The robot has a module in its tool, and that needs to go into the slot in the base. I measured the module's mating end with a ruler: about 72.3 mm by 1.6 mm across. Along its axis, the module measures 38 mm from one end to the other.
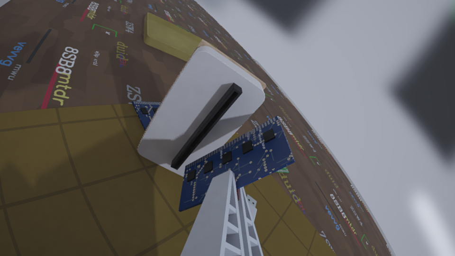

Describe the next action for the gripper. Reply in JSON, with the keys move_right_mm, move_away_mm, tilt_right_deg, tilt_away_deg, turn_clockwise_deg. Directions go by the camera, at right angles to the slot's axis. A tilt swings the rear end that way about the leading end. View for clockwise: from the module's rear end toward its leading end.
{"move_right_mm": -17.4, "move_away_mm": -5.2, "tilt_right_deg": -1, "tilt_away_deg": -1, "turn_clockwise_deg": -19}
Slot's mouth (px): [200, 135]
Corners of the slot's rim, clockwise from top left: [234, 91], [238, 94], [176, 168], [173, 166]
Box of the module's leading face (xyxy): [187, 116, 275, 166]
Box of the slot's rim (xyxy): [173, 91, 238, 168]
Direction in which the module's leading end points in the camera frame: [-0.03, -0.58, 0.81]
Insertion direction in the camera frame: [-0.01, -0.57, 0.82]
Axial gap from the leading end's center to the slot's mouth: 0 mm
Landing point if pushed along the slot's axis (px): [227, 143]
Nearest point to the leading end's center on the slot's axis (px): [200, 135]
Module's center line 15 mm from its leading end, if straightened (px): [228, 160]
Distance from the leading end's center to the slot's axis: 18 mm
